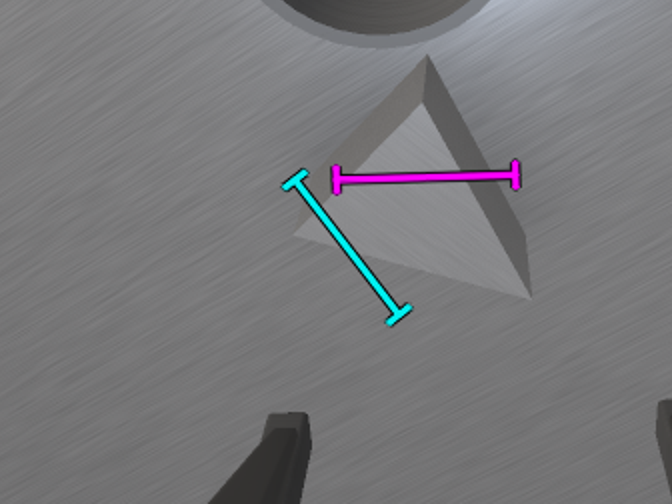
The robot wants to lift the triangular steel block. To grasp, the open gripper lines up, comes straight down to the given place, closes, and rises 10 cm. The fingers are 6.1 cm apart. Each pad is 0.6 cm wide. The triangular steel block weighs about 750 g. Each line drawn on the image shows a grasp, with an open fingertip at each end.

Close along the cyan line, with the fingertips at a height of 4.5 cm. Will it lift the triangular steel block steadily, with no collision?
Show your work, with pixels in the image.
Open fingertips: [294, 179] and [399, 314]
Way in: clear.
Between the pads: nothing. They close 0.7 cm short of it.
Answer: No.
